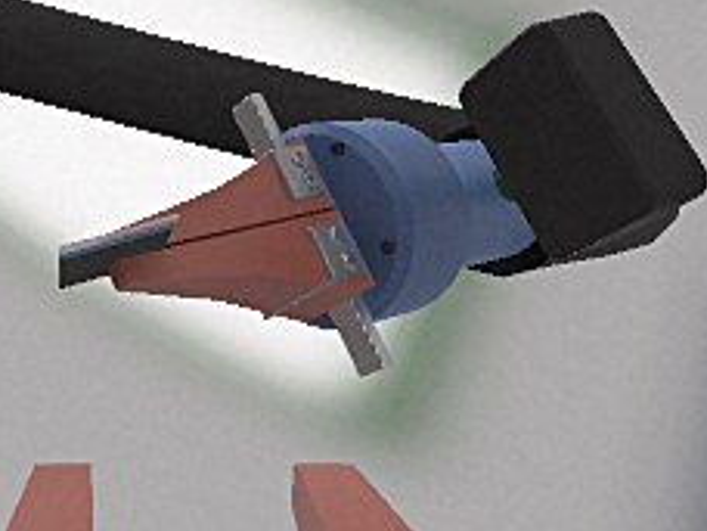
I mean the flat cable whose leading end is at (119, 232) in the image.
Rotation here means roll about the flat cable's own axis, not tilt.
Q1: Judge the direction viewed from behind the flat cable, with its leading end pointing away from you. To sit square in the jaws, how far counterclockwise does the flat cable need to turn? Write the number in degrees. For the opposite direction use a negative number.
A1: -5
